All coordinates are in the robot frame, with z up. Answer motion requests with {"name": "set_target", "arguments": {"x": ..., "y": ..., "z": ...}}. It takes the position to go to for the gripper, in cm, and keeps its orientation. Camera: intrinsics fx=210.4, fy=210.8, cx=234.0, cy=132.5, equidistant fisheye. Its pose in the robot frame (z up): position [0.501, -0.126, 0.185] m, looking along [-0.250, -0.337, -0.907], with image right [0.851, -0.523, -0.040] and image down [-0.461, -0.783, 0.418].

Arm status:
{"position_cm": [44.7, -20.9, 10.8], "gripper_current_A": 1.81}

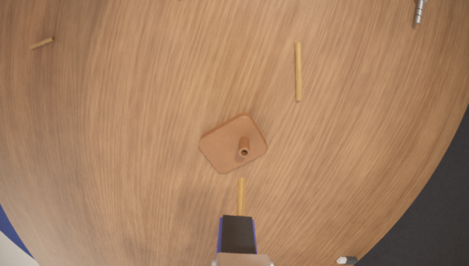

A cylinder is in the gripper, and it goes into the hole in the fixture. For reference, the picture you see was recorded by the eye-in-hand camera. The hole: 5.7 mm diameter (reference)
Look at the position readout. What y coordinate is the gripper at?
-20.9
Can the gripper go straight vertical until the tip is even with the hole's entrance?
{"name": "set_target", "arguments": {"x": 44.7, "y": -20.9, "z": 7.0}}
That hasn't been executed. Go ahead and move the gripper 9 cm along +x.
{"name": "set_target", "arguments": {"x": 53.7, "y": -20.9, "z": 10.8}}
